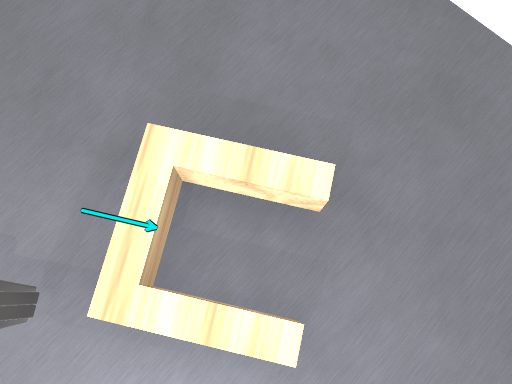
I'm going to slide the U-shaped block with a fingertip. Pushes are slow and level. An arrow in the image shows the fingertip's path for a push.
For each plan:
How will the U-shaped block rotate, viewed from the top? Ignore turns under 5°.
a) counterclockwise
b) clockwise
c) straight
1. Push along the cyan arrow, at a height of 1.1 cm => c
